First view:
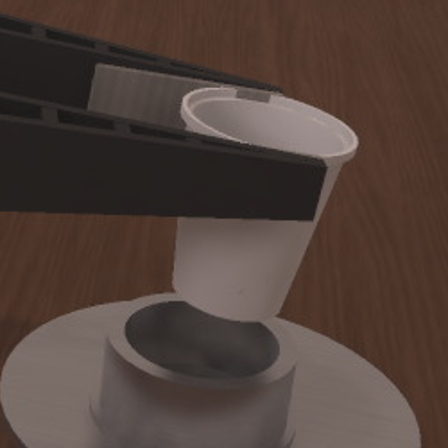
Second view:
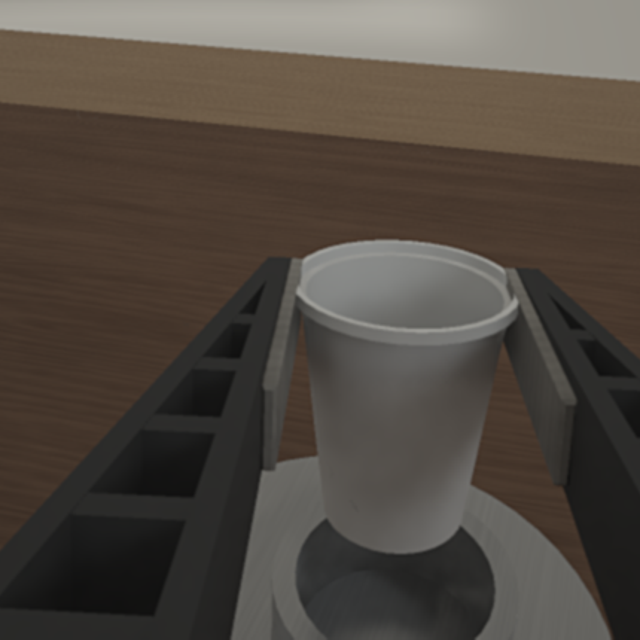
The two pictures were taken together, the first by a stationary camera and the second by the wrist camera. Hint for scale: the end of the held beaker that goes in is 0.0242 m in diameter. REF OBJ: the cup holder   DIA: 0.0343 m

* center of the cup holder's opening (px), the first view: (201, 338)
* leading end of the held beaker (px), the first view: (226, 293)
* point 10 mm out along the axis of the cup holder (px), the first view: (207, 297)
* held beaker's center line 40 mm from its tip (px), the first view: (268, 125)
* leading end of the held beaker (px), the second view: (392, 503)
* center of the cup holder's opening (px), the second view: (394, 573)
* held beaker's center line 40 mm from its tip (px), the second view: (404, 286)
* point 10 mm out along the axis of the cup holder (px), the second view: (397, 526)
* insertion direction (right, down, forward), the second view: [-0.04, 0.96, 0.28]
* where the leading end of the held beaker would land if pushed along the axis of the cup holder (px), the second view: (389, 553)
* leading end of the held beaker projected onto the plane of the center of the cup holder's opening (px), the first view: (220, 337)
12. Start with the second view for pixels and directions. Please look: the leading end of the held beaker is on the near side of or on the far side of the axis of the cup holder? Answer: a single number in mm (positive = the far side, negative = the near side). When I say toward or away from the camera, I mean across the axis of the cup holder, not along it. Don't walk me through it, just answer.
4
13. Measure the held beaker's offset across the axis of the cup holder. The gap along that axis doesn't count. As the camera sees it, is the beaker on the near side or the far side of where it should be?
the far side
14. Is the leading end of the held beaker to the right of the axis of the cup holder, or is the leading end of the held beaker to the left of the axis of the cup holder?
left
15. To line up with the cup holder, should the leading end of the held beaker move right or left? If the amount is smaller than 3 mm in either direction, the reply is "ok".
ok
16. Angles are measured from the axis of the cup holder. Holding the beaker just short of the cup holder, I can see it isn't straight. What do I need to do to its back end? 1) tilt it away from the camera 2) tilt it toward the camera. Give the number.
2
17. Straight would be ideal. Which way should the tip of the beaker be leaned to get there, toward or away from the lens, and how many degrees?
Away from the lens, 6°
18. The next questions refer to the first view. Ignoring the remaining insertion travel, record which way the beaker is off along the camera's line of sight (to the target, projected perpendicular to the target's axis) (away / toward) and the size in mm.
Away, 2 mm
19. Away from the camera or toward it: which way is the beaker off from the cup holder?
away
